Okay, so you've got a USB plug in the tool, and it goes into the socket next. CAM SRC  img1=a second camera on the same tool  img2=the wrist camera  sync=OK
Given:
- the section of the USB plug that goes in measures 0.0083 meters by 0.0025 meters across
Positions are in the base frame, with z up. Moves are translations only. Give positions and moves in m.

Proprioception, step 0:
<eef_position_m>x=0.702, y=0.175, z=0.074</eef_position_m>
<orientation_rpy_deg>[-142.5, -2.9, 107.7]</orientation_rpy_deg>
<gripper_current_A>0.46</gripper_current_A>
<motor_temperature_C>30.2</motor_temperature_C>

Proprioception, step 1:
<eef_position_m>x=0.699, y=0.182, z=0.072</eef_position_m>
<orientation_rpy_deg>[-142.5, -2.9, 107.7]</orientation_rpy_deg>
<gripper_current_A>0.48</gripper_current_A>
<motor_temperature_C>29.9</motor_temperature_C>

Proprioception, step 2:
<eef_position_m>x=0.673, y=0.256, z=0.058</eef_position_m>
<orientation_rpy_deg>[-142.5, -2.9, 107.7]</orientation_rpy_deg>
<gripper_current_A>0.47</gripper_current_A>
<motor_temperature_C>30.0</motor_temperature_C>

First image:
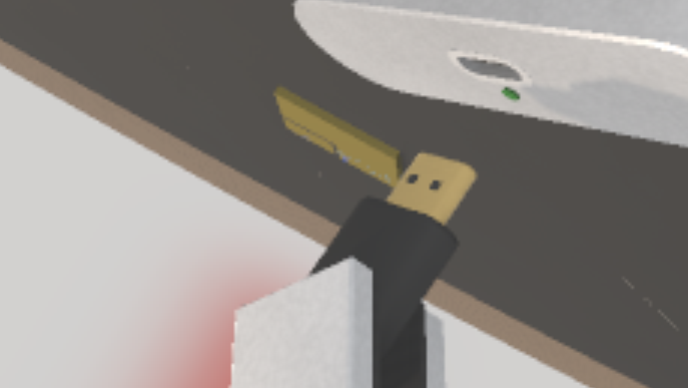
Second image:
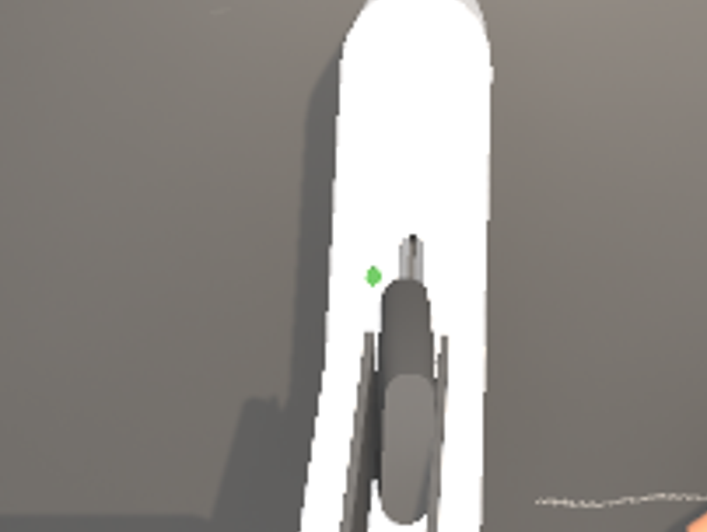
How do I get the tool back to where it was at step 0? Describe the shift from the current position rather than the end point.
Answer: x=0.029, y=-0.081, z=0.016
